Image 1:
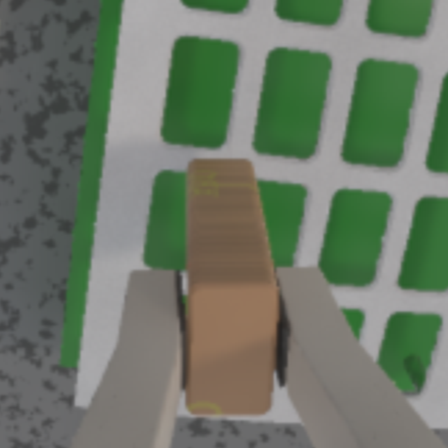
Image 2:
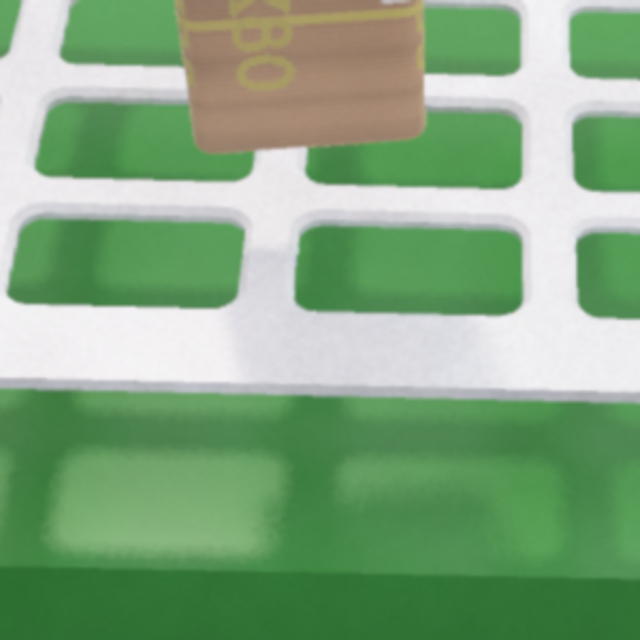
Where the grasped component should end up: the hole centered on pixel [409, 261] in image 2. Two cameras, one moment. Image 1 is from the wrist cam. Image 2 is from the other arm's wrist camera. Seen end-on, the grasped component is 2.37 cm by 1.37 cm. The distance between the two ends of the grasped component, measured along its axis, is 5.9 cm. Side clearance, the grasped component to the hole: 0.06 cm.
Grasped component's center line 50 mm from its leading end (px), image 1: (228, 327)
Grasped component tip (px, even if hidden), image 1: (219, 211)
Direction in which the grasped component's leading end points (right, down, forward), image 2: [-0.03, 0.56, 0.83]
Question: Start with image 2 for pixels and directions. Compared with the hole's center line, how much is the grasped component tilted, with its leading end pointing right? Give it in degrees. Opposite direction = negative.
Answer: 1
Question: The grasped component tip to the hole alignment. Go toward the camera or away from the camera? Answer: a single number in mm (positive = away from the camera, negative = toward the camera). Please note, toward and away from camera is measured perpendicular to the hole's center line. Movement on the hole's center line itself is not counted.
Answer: -6.4
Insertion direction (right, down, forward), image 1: [-0.04, -0.24, 0.97]
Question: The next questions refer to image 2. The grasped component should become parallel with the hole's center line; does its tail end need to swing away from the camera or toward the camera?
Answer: Away
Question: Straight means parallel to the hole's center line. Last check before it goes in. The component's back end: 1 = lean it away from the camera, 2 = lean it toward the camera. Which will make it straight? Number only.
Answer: 1
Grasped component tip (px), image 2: (307, 106)
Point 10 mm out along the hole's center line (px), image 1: (183, 242)
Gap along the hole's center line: 16.0 mm
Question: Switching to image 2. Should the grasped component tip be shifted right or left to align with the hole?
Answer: Right
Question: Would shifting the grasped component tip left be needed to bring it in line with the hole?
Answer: No
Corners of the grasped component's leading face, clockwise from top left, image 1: (191, 160), (249, 160), (246, 259), (190, 259)
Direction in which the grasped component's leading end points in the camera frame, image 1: [0.04, -0.22, 0.97]
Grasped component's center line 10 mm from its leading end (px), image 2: (301, 30)
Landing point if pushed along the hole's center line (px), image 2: (313, 224)
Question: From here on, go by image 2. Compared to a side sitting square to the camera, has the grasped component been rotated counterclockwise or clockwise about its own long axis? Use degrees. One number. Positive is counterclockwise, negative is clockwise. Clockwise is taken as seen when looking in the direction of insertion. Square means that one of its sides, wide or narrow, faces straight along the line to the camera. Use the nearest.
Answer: 1
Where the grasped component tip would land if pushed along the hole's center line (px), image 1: (212, 183)
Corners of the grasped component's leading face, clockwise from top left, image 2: (197, 75), (406, 60), (418, 138), (203, 154)
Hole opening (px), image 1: (180, 224)
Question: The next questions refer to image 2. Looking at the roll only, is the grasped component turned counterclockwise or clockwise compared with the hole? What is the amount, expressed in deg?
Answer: Counterclockwise, 8°
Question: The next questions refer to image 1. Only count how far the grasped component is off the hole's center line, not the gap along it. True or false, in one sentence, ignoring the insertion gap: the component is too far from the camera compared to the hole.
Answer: False, it is not too far from the camera.
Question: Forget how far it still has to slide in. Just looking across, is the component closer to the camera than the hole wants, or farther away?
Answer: closer
